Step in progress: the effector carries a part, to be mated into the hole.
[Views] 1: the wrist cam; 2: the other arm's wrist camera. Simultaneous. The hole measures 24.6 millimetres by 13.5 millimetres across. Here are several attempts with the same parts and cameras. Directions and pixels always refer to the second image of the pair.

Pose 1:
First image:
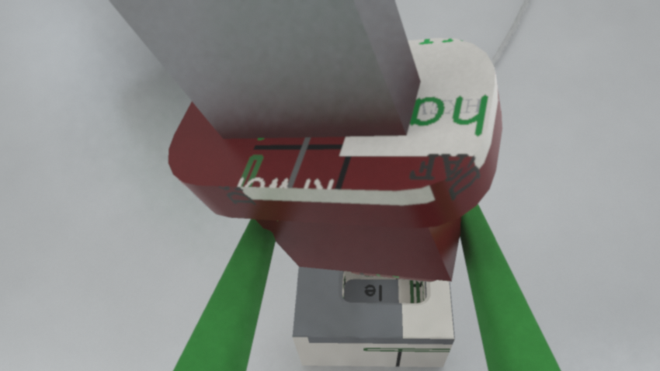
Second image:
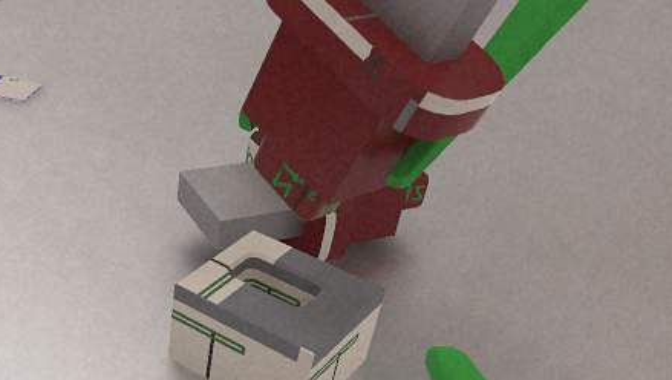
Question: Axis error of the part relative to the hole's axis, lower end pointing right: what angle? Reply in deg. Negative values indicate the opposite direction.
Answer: -16
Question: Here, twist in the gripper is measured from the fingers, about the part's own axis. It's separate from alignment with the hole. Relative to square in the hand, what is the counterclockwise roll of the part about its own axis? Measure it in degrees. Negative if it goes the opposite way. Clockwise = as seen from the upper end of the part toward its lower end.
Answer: -14
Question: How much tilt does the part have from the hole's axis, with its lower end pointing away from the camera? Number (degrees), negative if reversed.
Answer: 9
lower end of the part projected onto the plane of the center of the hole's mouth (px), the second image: (277, 266)

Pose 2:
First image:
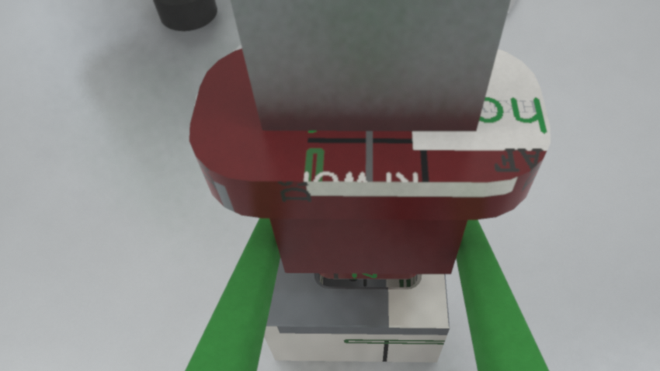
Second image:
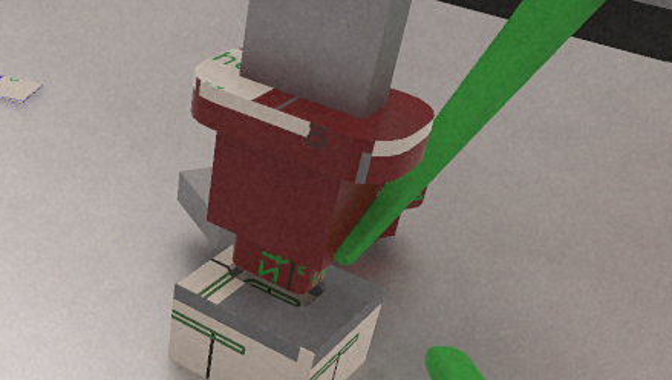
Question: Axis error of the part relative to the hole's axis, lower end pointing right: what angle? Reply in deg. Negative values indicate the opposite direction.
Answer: 0
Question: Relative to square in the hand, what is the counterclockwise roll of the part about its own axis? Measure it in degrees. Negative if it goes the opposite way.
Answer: 0
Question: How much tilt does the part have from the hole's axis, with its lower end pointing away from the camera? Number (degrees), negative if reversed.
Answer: 0
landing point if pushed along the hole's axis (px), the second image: (275, 278)
